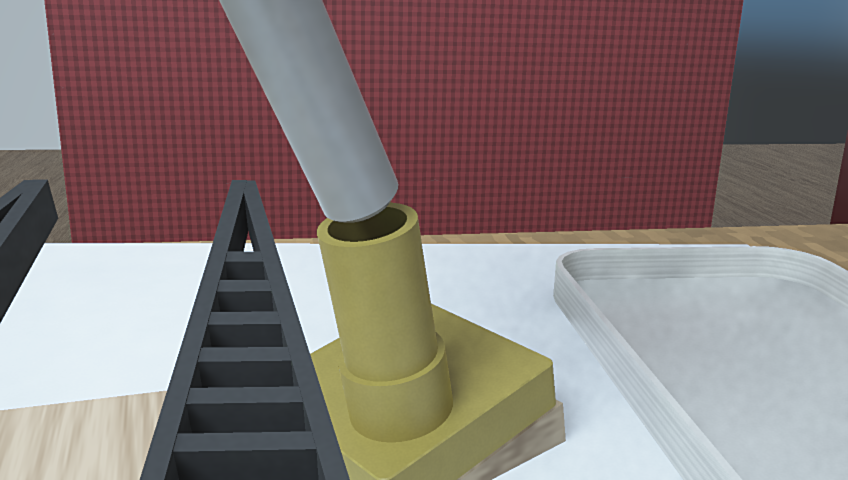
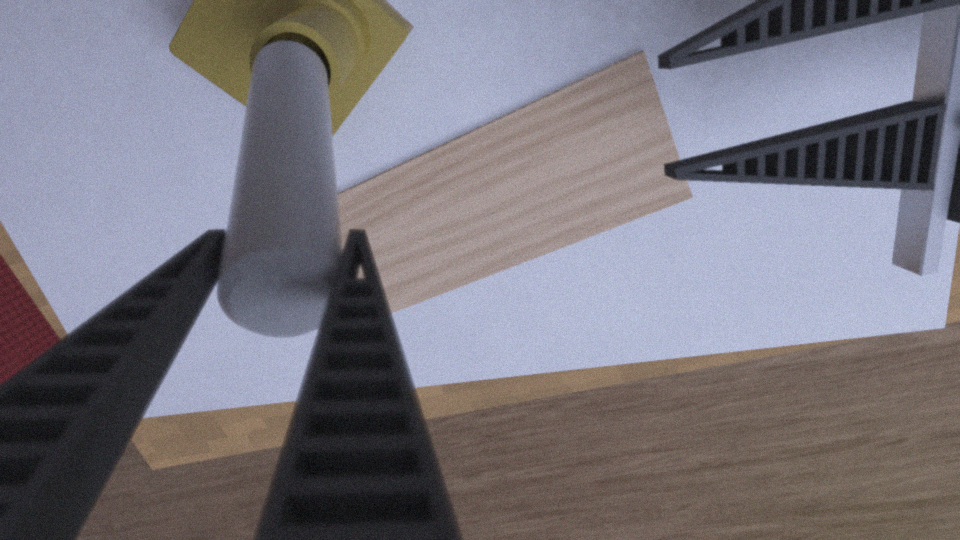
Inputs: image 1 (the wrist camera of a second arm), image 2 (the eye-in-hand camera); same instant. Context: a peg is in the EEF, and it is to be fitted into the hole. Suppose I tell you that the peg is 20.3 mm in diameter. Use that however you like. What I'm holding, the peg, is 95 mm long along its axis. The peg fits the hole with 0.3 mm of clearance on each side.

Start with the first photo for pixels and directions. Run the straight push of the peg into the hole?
No. Swing the peg's rear end 12.1° to the right and 8.1° away from the viewer, pivoting on its tip. Then slide it straight in.
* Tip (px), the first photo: (363, 202)
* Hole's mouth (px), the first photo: (367, 223)
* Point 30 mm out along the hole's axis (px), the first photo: (346, 112)
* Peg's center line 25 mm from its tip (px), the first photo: (325, 119)
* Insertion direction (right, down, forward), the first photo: [0.14, 0.89, 0.43]
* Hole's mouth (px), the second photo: (295, 69)
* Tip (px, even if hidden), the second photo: (290, 74)
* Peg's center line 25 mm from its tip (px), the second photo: (289, 113)
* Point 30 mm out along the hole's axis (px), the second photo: (267, 97)
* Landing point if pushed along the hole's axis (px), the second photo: (295, 69)
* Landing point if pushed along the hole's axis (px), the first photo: (367, 223)
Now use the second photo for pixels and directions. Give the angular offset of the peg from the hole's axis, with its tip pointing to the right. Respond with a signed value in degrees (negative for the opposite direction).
-10.9
